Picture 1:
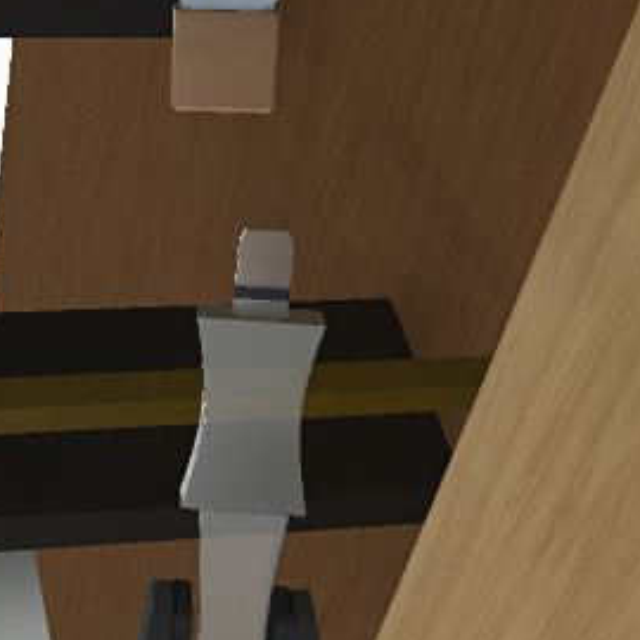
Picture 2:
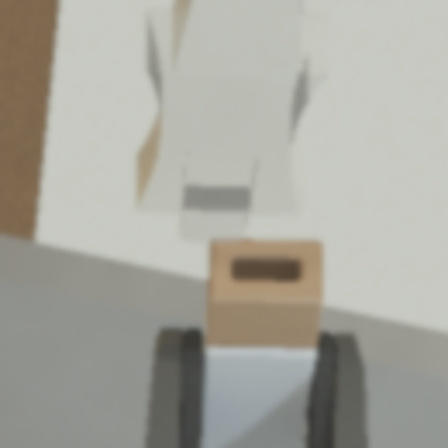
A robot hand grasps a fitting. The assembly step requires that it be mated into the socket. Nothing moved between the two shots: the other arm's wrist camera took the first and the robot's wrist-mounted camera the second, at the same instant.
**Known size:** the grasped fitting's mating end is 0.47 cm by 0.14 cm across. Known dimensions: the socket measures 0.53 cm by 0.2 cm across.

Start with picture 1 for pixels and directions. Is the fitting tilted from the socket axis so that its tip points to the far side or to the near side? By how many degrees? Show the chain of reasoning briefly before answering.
Tip at (267, 231)
30 mm back along its center line: (237, 552)
If it were straight, that would be at (250, 553)
The difference has a component of 0.8 px to the far side
At about 4.51 px/mm, that's 0.8 / 4.51 = 0.2 mm
Its tail end leans asin(0.2 / 30) = 0° that way
Final answer: 0°

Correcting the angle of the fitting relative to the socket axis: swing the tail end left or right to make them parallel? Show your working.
Tip at (267, 231)
30 mm back along its center line: (237, 552)
If it were straight, that would be at (250, 553)
The difference has a component of 12.9 px left
At about 11.11 px/mm, that's 12.9 / 11.11 = 1.2 mm
Its tail end leans asin(1.2 / 30) = 2° that way, so its tip points right
Final answer: right

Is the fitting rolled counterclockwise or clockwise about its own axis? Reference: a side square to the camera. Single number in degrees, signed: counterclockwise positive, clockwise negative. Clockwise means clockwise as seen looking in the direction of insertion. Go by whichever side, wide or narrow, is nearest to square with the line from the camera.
-5

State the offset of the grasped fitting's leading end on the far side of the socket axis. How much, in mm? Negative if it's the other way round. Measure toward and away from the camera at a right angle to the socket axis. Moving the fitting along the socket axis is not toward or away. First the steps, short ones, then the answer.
Picture 1: tip at (267, 231), socket at (221, 107)
Picture 2: tip at (211, 235), socket at (266, 268)
Let g be the gap along the axis, d the offset away from picture 1's camera, and s the offset to the right in picture 1
s ≈ 4.5 mm
In picture 1 it looks 10.4 mm out along the axis: 0.99 g - 0.16 d = 10.4
In picture 2 it looks 1.9 mm out along the axis: 0.45 g + 0.88 d - 0.14 s = 1.9
Solving: g = 10.1 mm, d = -2.3 mm
Final answer: -2.3

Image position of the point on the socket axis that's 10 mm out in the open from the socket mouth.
(216, 221)

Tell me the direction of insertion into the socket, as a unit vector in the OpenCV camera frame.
[0.03, -0.96, -0.28]

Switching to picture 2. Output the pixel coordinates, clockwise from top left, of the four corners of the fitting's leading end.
(185, 228), (238, 229), (238, 243), (185, 242)

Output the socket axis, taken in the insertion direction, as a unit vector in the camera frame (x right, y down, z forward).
[0.01, 0.35, 0.94]

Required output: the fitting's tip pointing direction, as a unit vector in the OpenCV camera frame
[-0.03, 0.36, 0.93]

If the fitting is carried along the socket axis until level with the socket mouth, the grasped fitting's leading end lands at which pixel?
(208, 299)

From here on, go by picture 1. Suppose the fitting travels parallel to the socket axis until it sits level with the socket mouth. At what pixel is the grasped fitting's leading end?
(273, 114)

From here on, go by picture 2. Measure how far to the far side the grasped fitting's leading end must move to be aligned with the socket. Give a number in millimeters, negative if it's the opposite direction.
+2.9

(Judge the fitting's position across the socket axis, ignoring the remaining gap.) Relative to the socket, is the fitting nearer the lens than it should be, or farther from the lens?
Nearer

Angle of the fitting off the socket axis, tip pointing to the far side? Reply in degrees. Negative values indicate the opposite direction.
-1
